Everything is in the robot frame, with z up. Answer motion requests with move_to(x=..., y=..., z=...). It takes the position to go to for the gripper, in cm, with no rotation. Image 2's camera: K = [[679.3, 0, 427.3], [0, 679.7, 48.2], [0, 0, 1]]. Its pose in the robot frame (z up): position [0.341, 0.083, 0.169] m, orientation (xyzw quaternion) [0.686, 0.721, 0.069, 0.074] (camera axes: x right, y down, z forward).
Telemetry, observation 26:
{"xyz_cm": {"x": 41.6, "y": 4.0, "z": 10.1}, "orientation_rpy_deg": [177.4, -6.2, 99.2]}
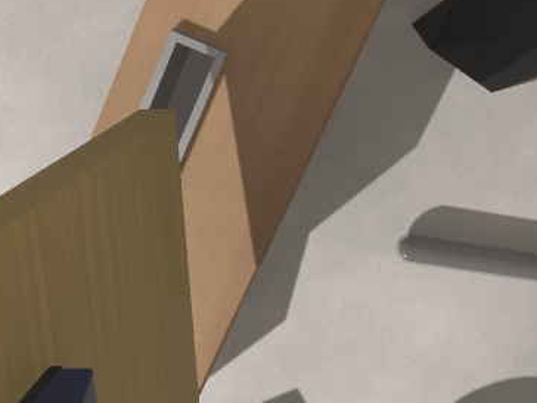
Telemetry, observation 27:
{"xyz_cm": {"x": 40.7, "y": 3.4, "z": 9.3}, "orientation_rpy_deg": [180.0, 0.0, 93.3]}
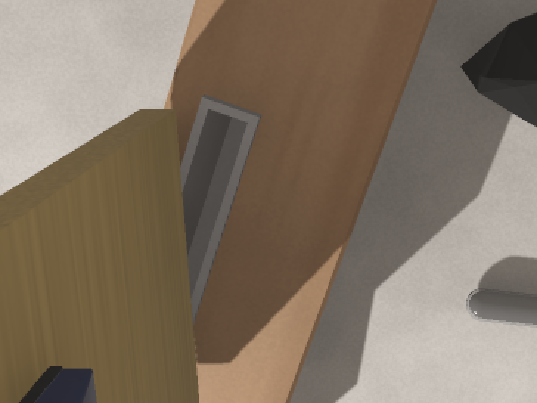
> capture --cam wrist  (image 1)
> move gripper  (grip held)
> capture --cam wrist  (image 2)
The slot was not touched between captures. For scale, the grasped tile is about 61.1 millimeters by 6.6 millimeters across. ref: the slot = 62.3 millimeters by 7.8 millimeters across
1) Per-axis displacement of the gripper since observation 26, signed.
{"x": -0.9, "y": -0.6, "z": -0.8}
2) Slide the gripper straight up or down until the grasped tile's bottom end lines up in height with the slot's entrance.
move_to(x=40.7, y=3.4, z=9.1)
